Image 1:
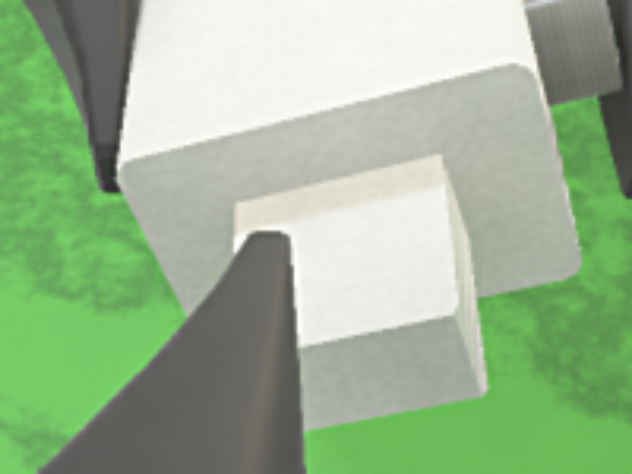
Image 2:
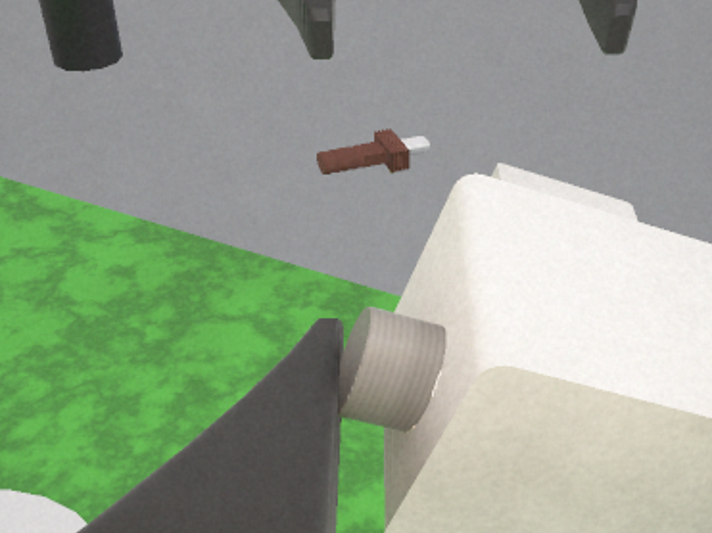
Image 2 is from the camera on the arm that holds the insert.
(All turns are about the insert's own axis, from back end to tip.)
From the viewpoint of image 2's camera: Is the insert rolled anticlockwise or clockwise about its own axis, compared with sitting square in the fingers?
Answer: Clockwise
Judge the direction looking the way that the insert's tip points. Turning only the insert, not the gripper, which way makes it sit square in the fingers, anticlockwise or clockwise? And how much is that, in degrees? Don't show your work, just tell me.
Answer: Anticlockwise, 19 degrees
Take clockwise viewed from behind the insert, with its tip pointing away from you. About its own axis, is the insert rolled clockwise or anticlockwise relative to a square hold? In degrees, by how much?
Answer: Clockwise, 19 degrees
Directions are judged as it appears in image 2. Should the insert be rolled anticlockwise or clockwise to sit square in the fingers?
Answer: Anticlockwise
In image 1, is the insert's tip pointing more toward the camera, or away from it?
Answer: Toward
